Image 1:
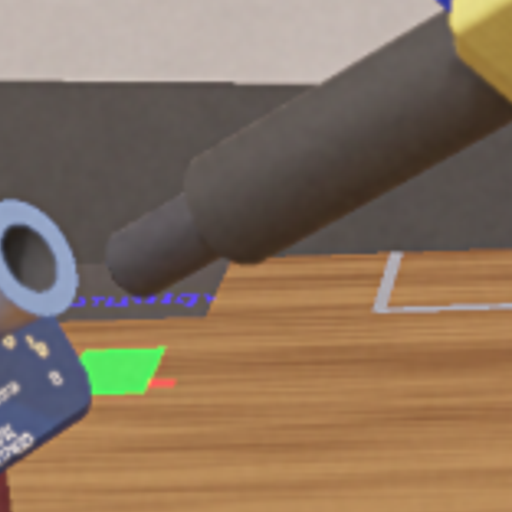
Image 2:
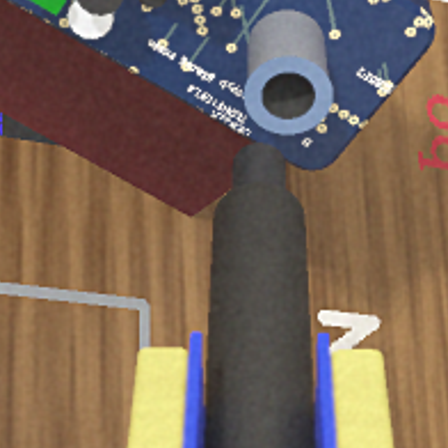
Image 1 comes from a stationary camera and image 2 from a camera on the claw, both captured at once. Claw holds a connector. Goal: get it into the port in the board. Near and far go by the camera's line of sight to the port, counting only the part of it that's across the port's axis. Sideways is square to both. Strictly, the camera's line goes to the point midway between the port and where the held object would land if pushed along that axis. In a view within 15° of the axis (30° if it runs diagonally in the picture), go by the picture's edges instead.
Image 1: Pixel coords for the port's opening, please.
(28, 258)
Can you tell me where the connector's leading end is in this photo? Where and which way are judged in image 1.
(126, 269)
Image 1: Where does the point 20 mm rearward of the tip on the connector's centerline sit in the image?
(318, 157)
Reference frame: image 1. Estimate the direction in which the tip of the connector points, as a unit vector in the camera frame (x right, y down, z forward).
[-0.73, 0.39, 0.56]
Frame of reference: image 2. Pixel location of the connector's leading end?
(258, 161)
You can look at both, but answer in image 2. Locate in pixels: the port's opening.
(288, 95)
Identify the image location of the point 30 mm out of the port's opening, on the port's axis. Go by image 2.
(294, 259)
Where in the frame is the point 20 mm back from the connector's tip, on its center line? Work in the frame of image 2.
(259, 275)
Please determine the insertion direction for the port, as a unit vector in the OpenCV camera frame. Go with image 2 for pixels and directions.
[0.08, -0.54, 0.84]
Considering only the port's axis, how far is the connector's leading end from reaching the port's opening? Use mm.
8.1 mm
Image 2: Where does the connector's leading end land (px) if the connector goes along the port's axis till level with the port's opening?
(258, 122)
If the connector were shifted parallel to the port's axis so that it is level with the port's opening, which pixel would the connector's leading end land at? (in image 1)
(53, 311)
